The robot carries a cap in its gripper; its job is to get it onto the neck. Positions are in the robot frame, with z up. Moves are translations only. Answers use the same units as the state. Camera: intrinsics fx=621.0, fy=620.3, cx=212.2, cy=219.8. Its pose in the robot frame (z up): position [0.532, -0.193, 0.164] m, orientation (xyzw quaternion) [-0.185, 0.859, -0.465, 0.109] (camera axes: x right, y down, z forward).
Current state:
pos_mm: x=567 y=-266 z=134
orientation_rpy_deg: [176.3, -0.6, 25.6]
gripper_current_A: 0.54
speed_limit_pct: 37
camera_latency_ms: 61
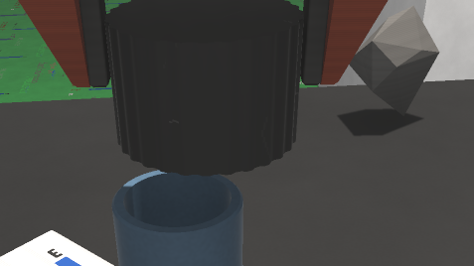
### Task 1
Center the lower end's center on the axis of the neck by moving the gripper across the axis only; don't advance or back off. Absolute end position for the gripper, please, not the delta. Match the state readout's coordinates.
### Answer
x=572 y=-266 z=134

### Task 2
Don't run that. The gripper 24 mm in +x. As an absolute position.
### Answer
x=591 y=-266 z=134
